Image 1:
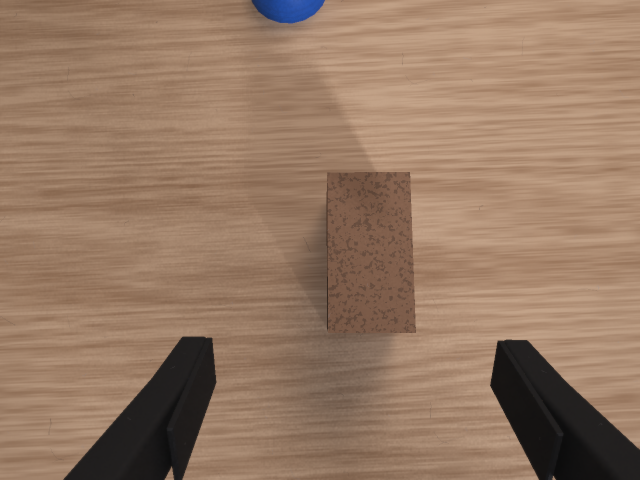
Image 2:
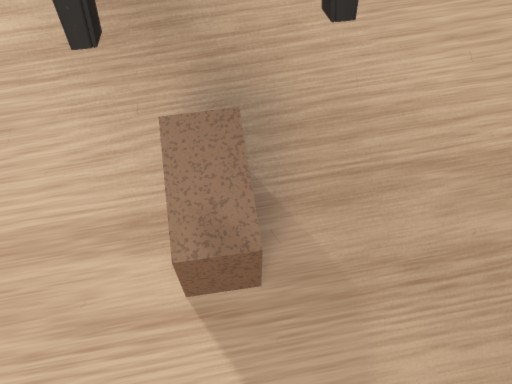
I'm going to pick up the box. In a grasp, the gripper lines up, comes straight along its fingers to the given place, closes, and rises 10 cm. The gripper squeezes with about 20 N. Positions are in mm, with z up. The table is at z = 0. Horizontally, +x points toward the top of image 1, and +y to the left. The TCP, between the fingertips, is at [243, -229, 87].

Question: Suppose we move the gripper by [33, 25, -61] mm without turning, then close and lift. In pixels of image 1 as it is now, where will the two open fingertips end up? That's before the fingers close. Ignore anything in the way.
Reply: [192, 266] and [375, 267]

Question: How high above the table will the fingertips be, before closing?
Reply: 26 mm

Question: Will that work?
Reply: No.

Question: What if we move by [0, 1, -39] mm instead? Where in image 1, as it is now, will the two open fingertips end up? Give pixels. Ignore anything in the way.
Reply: [237, 348] and [451, 350]

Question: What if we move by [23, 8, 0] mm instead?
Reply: [188, 278] and [458, 281]

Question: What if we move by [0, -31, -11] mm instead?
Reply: [325, 356] and [583, 359]
